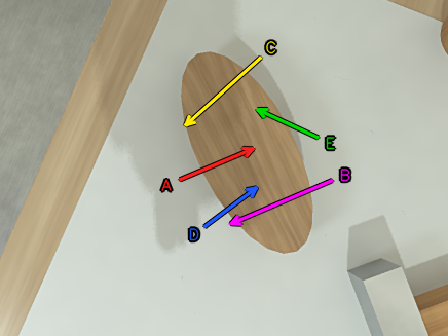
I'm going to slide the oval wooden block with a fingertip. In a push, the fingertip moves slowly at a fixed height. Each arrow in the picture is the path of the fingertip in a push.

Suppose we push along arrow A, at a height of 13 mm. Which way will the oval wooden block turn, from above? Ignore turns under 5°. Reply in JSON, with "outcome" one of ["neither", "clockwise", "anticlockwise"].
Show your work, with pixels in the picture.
The push goes from (180, 179) to (252, 149).
In the picture, it goes mostly right.
The center of mass is at (244, 152).
The push's line passes through the center of mass.
Pushing right, through the center of mass, slides it with almost no turn.
Answer: {"outcome": "neither"}
